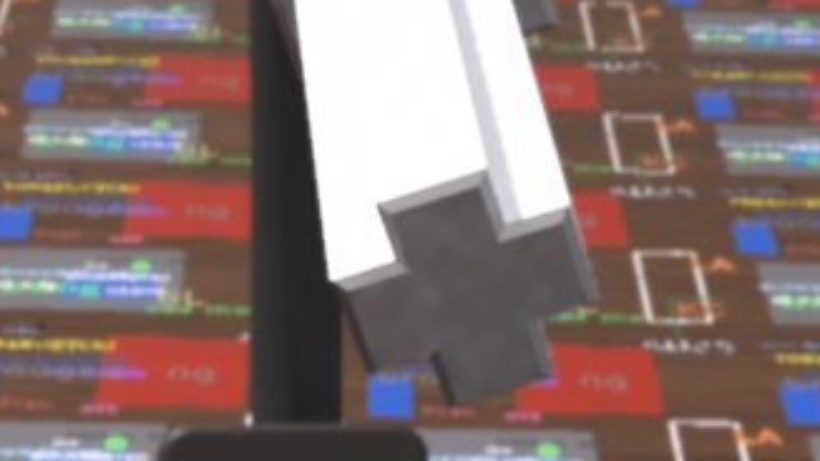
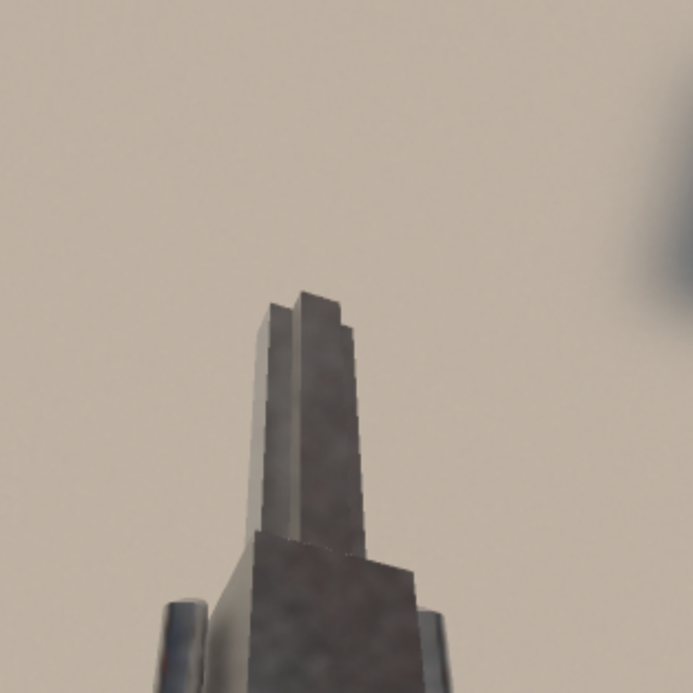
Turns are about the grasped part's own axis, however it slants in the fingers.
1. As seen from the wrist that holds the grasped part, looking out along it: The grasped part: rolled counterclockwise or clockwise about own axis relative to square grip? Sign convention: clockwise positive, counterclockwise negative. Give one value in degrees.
+18

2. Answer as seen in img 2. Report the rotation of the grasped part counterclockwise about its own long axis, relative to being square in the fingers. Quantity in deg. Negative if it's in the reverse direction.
-18

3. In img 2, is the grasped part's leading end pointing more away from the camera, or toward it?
Away

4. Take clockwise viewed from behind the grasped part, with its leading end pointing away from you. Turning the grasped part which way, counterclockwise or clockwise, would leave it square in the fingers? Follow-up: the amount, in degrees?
Counterclockwise, 18°

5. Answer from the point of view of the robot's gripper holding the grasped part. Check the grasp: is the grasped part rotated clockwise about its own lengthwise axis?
Yes
